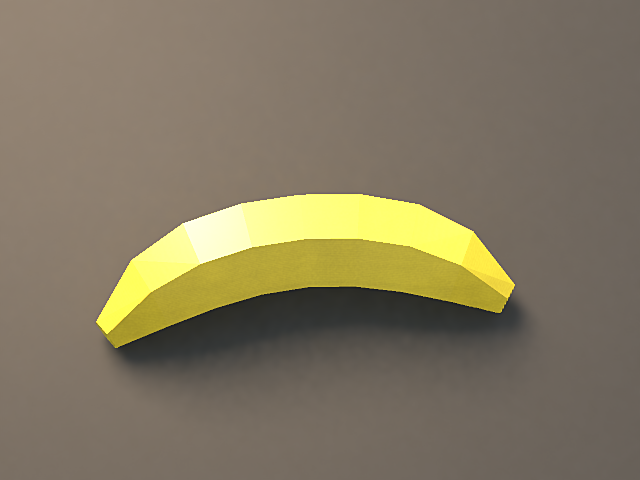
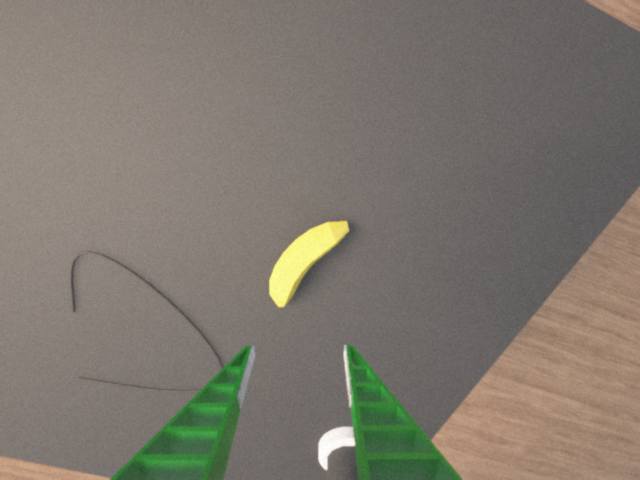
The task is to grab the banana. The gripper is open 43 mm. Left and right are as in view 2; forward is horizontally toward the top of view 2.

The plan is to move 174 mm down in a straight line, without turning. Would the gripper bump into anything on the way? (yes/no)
yes
